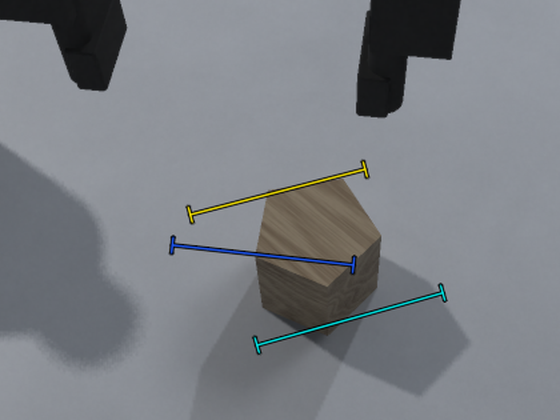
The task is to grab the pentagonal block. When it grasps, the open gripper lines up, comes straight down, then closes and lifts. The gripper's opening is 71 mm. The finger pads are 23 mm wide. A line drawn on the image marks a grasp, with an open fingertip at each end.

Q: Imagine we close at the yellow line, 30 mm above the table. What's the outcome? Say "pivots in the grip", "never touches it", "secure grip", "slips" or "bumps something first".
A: secure grip
